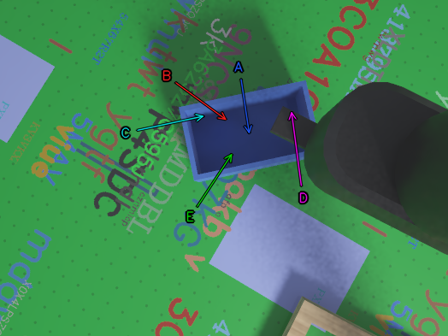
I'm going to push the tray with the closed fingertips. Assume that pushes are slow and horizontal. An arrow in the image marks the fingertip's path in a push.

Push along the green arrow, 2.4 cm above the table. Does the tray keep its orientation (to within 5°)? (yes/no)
no
